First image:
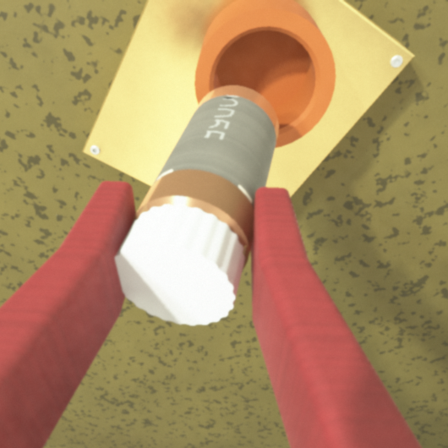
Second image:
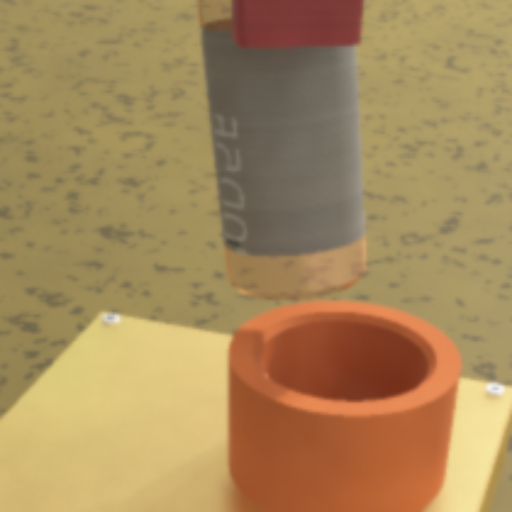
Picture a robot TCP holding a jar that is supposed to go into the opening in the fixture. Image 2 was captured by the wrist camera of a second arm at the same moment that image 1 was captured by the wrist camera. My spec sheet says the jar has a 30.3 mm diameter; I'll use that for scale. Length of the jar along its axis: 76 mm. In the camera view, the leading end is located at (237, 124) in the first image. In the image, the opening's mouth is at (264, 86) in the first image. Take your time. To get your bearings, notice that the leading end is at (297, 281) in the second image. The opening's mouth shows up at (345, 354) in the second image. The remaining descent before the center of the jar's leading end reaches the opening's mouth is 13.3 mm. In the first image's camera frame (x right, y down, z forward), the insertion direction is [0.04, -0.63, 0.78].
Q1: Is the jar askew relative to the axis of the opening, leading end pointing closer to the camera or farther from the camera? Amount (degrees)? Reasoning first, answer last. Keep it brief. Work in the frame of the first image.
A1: Leading end at (237, 124)
50 mm back along its center line: (201, 213)
If it were straight, that would be at (235, 205)
The difference has a component of 8.9 px farther from the camera
At about 3.04 px/mm, that's 8.9 / 3.04 = 2.9 mm
Its rear end leans asin(2.9 / 50) = 3° that way, so its leading end points closer to the camera
Answer: 3° closer

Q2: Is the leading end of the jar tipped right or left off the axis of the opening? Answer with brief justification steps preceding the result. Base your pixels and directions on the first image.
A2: Leading end at (237, 124)
50 mm back along its center line: (201, 213)
If it were straight, that would be at (235, 205)
The difference has a component of 34.6 px left
At about 3.73 px/mm, that's 34.6 / 3.73 = 9.3 mm
Its rear end leans asin(9.3 / 50) = 11° that way, so its leading end points right
Answer: right

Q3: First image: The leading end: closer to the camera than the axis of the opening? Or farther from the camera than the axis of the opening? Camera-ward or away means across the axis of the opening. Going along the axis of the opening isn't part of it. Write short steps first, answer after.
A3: The first image: leading end at (237, 124), opening at (264, 86)
The second image: leading end at (297, 281), opening at (345, 354)
Let g be the gap along the axis, d the offset away from the first image's camera, and s the offset to the right in the first image
s ≈ -10.4 mm
In the first image it looks 11.1 mm out along the axis: 0.34 g + 0.94 d + 0.09 s = 11.1
In the second image it looks 14.7 mm out along the axis: 0.88 g - 0.18 d - 0.43 s = 14.7
Solving: g = 13.3 mm, d = 8.0 mm
Answer: farther

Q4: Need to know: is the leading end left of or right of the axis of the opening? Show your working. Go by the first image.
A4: Leading end at (237, 124), opening at (264, 86)
Gap along the axis ≈ 13.3 mm
Pushed straight in, it lands at (237, 109)
Its miss has a component of 27.6 px left
Scale that way ≈ 2.66 px/mm
Offset = 27.6 / 2.66 = 10.4 mm
Answer: left
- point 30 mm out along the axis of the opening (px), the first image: (268, 120)
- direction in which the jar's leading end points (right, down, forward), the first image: [0.22, -0.67, 0.71]
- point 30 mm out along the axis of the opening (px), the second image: (354, 222)
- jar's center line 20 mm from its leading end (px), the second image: (290, 186)
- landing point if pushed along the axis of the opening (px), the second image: (295, 336)
